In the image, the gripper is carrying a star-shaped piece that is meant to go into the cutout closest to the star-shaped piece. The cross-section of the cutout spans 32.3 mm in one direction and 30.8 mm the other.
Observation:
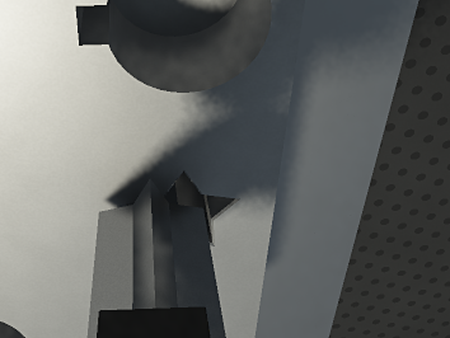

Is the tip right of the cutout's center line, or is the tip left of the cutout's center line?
Left
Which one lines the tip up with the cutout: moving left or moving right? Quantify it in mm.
9.6 mm right
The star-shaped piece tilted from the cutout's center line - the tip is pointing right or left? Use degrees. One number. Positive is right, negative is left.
1
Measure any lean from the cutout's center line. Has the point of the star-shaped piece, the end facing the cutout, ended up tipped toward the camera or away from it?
Away from it
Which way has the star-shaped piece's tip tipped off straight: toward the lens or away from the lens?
Away from the lens, by 7°.
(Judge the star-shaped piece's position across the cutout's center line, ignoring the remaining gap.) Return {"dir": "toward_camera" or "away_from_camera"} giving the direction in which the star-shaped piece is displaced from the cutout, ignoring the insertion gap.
{"dir": "toward_camera"}
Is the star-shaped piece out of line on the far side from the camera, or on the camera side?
On the camera side, 2.3 mm.
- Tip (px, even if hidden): [151, 221]
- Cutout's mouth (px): [182, 214]
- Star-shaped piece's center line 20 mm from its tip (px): [153, 269]
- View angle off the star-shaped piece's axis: 39 degrees
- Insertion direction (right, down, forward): [-0.04, -0.54, 0.84]
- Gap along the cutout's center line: 3.5 mm
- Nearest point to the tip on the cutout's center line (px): [183, 223]
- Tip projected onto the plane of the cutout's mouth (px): [150, 212]
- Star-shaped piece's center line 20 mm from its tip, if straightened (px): [155, 275]
